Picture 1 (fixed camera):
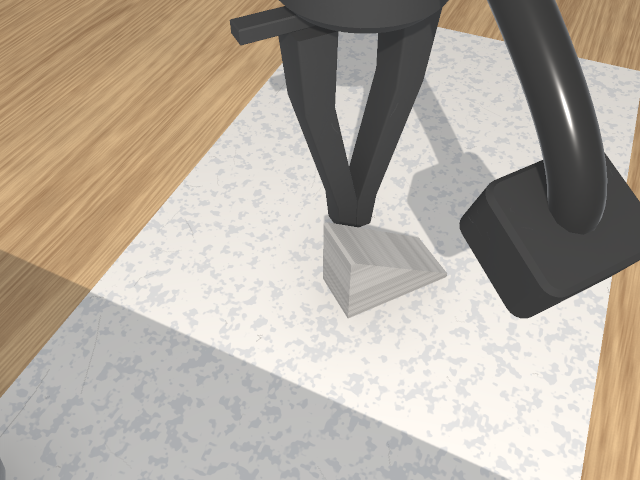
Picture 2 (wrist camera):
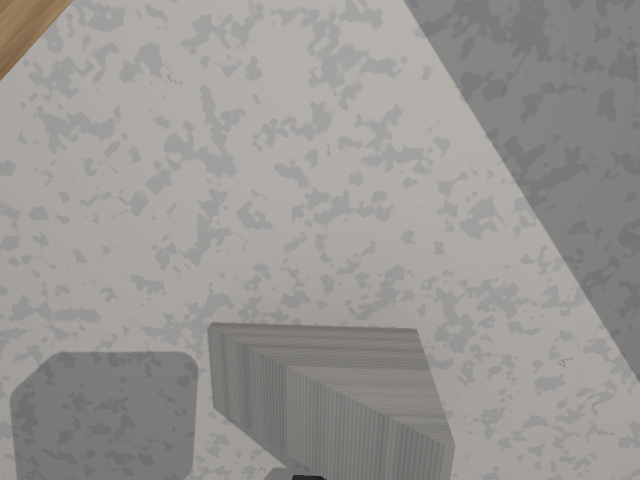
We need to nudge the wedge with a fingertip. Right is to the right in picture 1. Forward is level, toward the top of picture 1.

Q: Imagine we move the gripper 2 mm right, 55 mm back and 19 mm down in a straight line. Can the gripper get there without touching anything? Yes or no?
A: No
